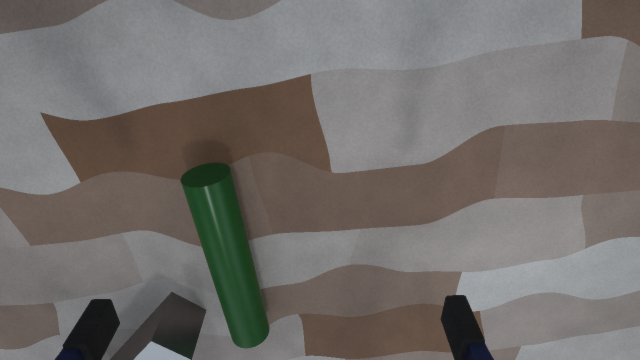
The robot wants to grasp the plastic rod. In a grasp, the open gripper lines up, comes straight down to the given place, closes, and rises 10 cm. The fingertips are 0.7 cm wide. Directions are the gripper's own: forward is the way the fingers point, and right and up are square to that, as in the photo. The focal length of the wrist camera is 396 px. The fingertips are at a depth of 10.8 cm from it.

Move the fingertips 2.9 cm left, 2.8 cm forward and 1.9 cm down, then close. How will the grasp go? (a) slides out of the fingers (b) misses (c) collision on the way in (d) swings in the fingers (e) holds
b

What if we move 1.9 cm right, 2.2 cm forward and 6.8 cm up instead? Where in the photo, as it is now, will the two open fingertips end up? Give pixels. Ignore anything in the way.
[161, 35] and [539, 33]
